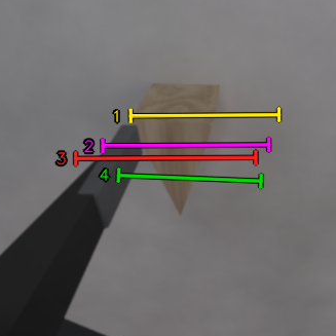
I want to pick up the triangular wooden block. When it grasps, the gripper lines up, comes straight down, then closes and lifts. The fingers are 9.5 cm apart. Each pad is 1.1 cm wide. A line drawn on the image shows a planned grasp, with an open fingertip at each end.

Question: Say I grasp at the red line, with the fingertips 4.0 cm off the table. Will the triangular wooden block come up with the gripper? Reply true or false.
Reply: false
